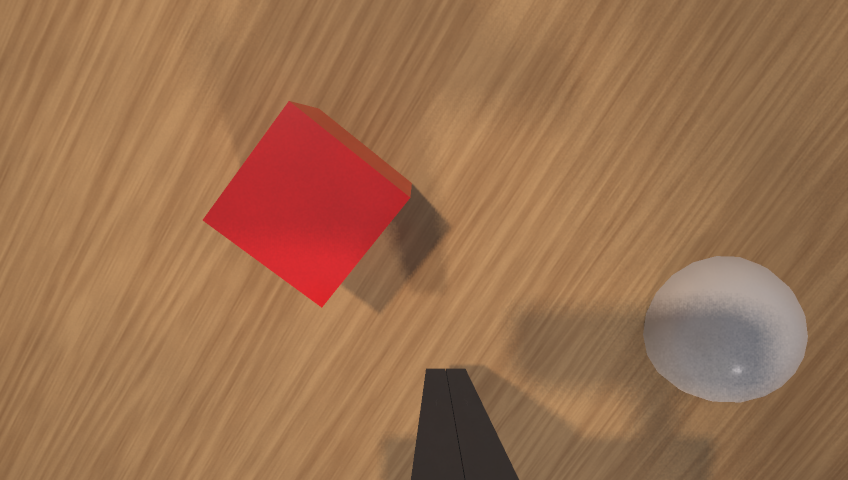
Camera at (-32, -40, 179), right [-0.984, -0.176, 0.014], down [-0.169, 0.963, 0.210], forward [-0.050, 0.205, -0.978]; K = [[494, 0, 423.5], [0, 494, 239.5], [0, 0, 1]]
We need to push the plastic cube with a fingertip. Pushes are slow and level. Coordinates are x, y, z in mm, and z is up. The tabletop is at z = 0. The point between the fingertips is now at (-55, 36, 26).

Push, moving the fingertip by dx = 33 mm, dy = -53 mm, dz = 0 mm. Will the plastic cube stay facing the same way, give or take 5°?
No.
